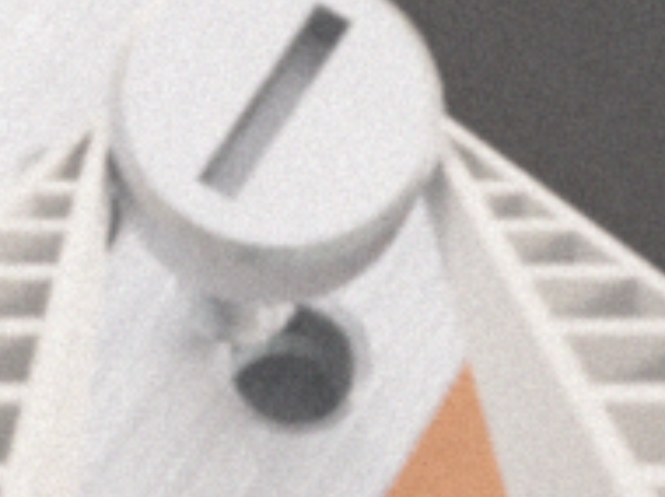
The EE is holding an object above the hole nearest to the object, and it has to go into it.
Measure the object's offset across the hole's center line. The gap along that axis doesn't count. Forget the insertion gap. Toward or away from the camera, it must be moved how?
Toward the camera
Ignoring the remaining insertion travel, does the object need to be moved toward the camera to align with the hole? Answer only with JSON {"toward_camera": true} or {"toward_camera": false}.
{"toward_camera": true}
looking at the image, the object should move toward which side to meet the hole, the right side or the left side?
the right side
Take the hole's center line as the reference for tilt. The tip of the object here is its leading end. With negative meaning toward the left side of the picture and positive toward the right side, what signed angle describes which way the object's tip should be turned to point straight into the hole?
+2.1°
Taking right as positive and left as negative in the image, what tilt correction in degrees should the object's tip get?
2.1°
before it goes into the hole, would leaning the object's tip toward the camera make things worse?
no
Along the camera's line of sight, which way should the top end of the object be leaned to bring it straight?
Away from the camera
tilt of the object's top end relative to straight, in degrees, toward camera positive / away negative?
+7.0°
